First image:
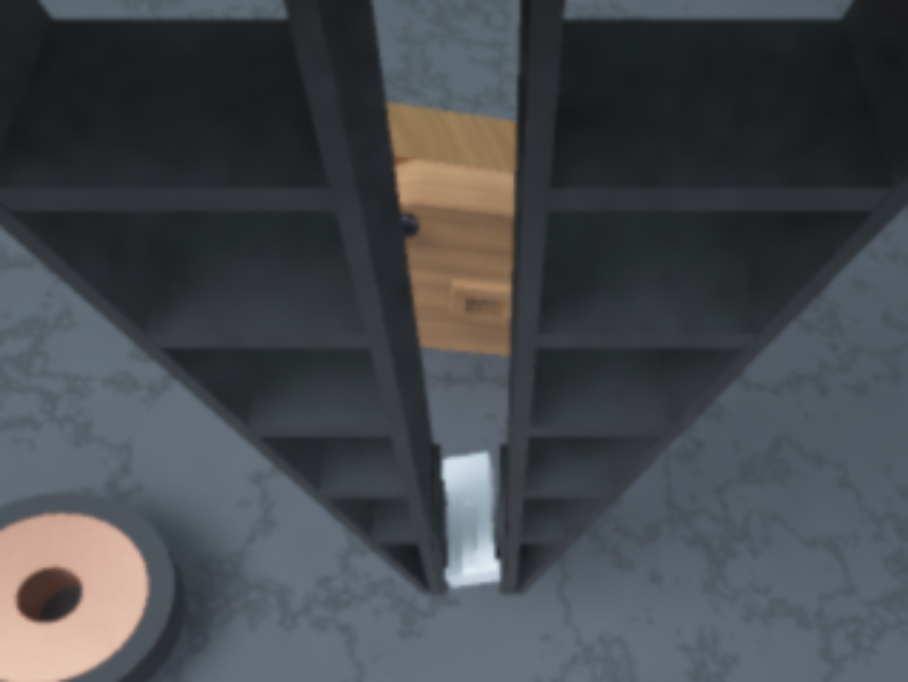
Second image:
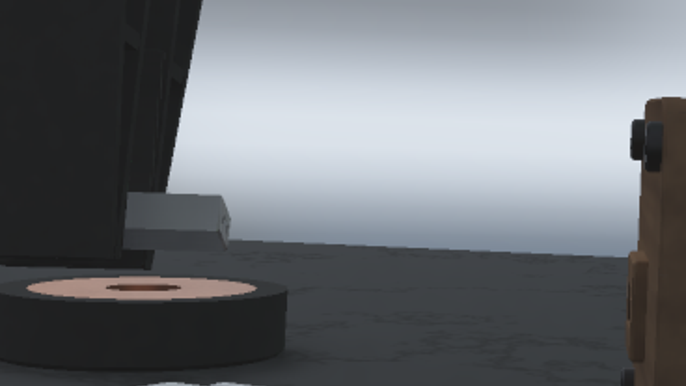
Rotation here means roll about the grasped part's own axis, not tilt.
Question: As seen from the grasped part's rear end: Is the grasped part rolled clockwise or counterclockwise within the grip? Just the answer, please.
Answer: counterclockwise
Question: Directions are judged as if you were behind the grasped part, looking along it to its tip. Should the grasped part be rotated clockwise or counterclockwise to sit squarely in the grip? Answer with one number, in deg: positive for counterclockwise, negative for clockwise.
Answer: -12
